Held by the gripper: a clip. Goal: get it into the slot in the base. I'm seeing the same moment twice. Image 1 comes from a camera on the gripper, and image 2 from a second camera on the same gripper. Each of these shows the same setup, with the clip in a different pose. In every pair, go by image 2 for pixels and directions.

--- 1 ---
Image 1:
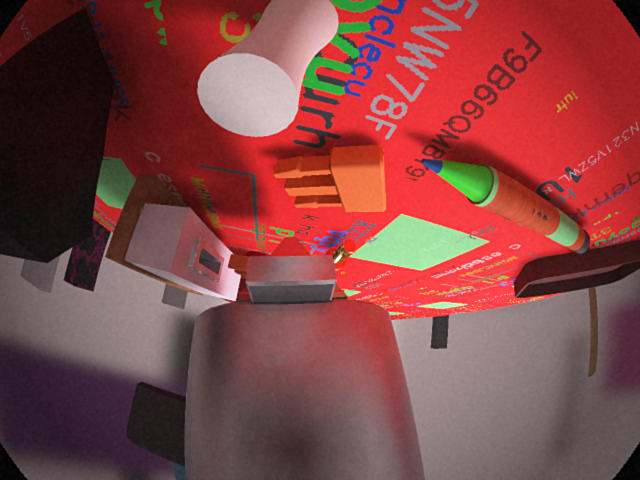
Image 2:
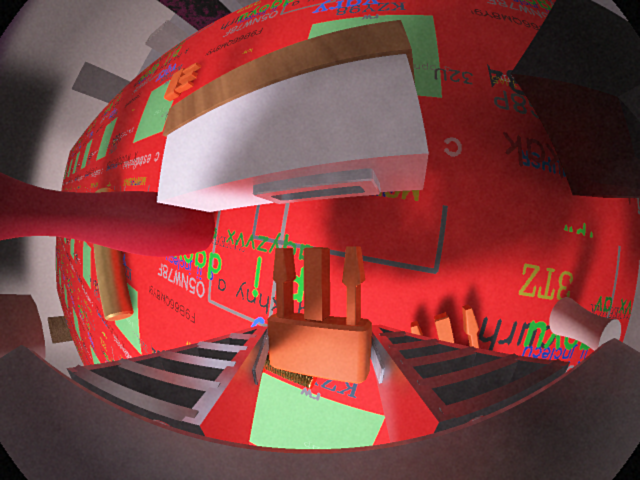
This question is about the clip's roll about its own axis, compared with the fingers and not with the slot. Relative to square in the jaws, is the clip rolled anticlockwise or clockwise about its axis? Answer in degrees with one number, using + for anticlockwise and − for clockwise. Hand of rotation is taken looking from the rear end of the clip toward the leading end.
23

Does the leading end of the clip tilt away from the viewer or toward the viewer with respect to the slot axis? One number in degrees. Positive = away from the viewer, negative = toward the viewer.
0
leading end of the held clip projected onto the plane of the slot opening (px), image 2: [316, 193]

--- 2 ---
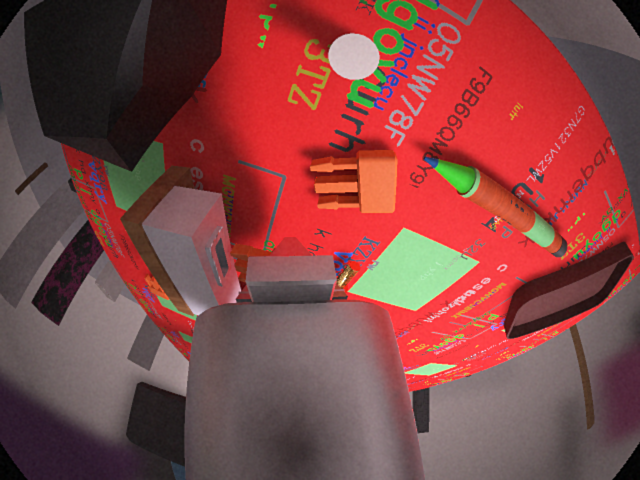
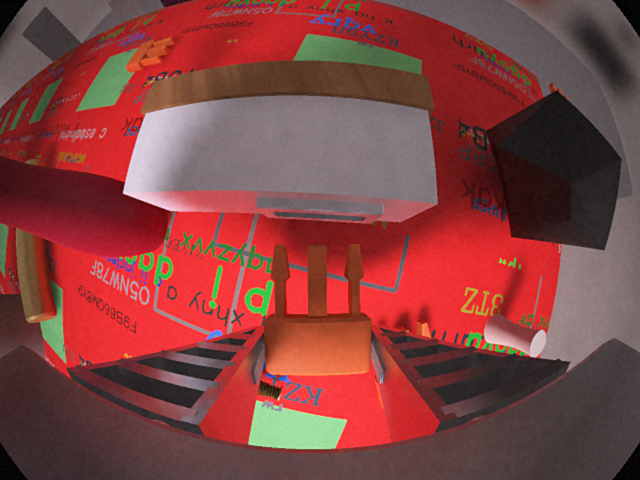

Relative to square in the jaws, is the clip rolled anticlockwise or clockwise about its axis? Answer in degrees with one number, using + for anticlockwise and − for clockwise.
0

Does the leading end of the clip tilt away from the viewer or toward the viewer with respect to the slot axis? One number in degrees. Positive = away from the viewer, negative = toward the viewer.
3
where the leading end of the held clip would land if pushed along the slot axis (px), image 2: [318, 216]

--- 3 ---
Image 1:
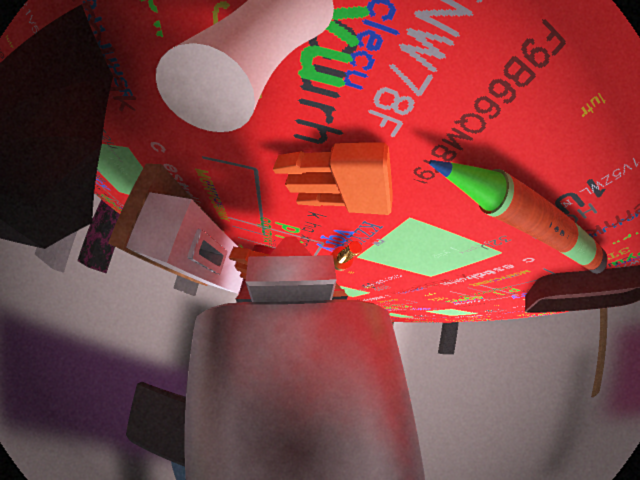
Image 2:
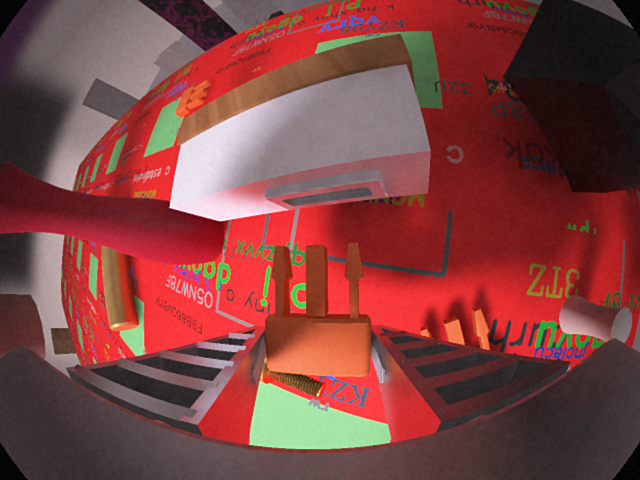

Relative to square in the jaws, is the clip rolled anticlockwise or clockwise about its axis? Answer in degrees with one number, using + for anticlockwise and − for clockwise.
11

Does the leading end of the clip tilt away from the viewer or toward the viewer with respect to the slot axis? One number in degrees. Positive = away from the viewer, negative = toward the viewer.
0
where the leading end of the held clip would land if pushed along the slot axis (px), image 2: [316, 198]

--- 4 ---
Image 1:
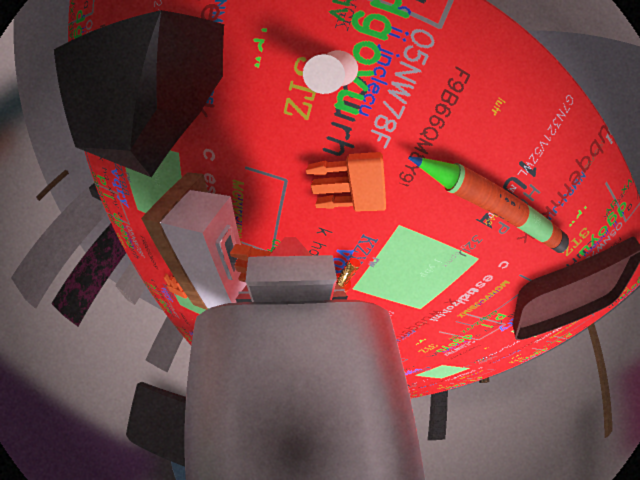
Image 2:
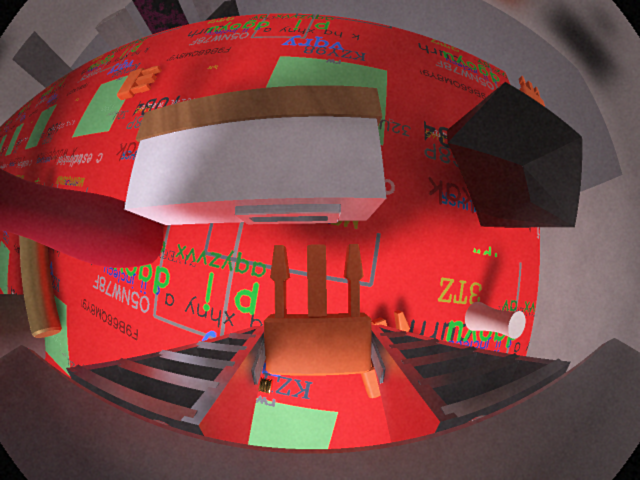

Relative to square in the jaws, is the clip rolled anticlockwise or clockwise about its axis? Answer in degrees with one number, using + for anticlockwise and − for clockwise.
0

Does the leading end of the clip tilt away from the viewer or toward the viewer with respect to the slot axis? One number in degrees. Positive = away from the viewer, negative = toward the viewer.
0
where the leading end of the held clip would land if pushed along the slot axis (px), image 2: [316, 209]

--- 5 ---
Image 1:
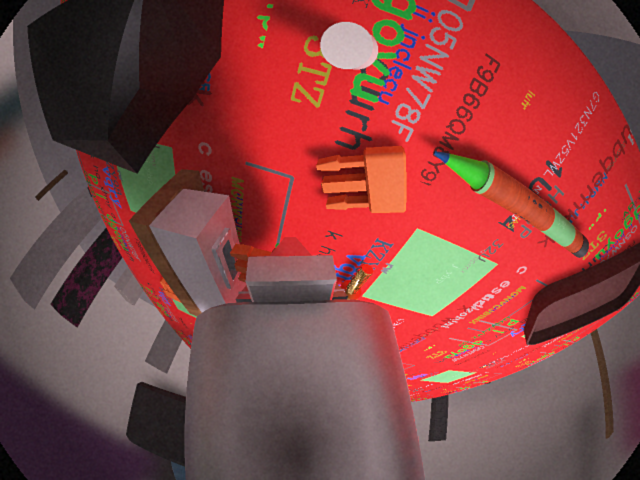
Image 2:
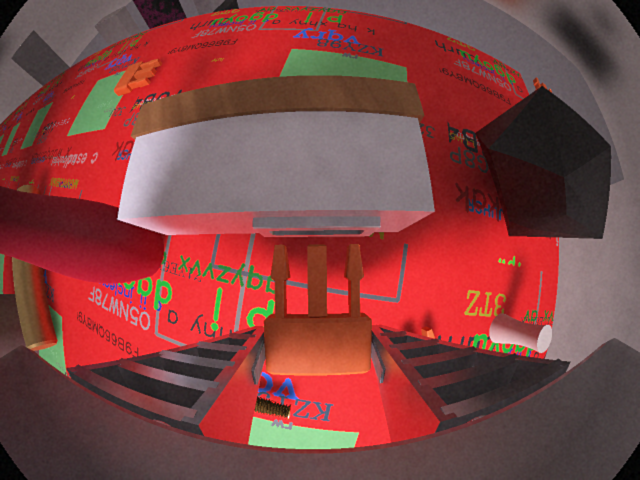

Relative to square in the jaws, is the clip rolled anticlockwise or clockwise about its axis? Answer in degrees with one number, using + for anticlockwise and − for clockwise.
0

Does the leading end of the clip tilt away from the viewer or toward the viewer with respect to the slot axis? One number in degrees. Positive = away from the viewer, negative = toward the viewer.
0
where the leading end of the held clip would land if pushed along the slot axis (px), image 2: [316, 232]

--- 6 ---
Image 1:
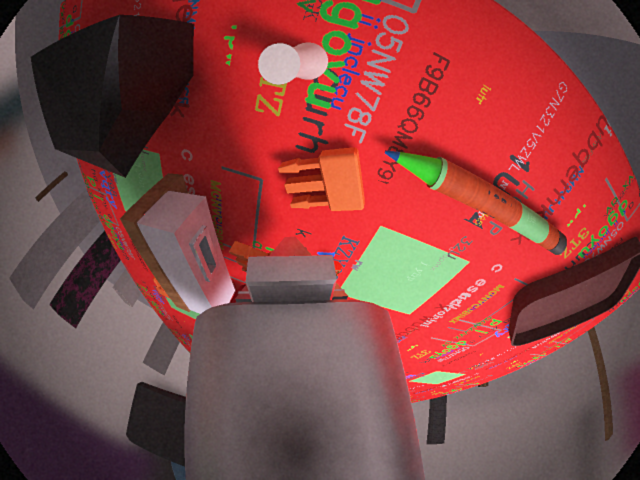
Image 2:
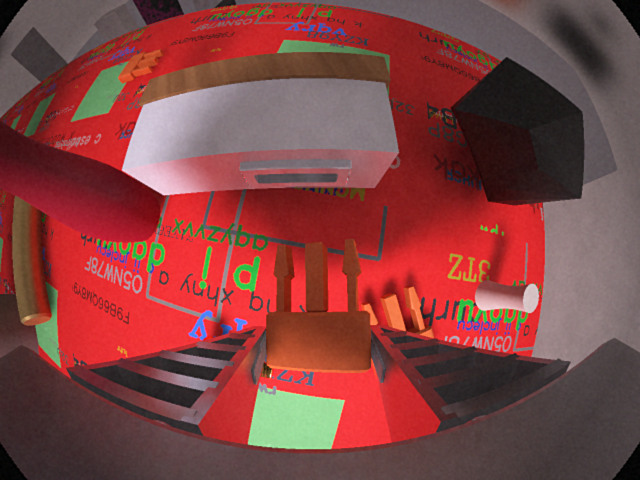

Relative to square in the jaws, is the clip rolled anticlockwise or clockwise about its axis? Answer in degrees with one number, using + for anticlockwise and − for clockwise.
14

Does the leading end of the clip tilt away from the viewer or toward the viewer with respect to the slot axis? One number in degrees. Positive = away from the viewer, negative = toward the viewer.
8
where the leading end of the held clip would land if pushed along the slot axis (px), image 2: [316, 178]
